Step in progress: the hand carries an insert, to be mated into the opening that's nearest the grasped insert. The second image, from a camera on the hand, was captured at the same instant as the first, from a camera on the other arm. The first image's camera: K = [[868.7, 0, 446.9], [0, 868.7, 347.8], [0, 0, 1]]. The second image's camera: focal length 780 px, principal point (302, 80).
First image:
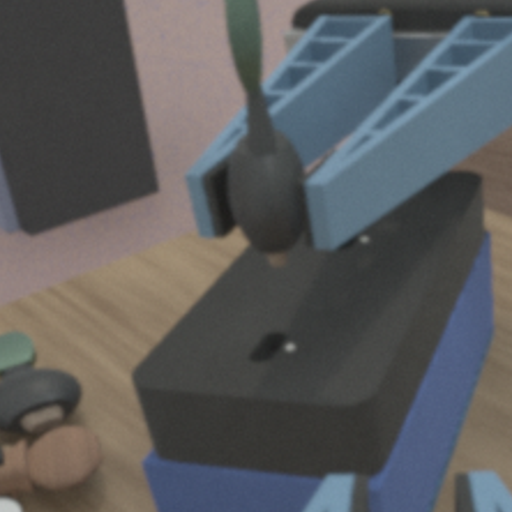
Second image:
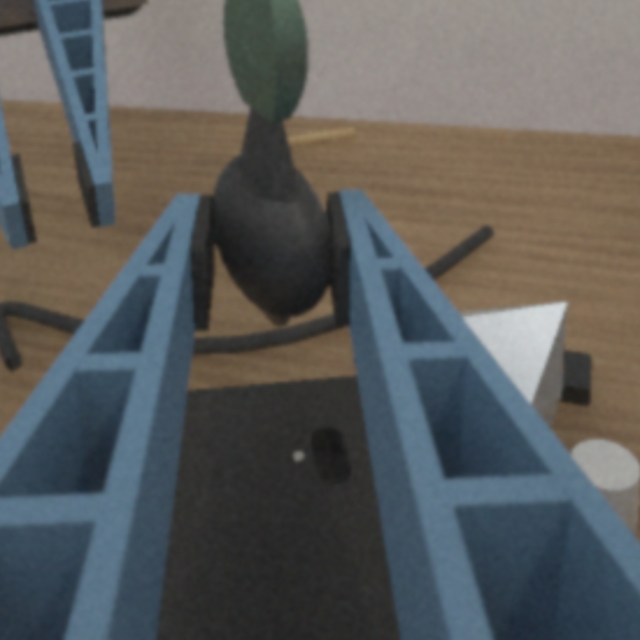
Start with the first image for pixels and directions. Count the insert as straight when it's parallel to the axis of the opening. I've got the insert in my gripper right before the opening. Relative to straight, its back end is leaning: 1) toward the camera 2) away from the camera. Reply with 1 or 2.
2
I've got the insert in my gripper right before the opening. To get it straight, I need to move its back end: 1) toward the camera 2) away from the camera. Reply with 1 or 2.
1
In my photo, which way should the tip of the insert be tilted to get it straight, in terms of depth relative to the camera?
Away from the camera
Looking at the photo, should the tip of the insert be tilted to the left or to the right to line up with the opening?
To the right.
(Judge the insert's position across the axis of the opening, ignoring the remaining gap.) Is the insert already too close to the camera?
Yes
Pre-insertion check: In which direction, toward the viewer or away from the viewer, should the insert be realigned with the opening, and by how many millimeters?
Away from the viewer, 9 mm
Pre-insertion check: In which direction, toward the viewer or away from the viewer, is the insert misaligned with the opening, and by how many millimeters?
Toward the viewer, 9 mm
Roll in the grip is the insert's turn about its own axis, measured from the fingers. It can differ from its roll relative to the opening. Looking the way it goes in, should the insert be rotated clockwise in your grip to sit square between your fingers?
Yes
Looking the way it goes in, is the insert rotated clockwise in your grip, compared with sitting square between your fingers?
No
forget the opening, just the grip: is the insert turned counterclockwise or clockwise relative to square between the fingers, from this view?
counterclockwise
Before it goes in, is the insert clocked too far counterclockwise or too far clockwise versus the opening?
counterclockwise
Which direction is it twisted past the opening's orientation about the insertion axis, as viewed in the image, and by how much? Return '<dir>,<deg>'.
counterclockwise,22
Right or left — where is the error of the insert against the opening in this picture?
Right
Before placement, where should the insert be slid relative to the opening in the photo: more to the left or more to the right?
It should be slid more to the left.
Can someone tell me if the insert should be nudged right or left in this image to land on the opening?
It should be nudged left.
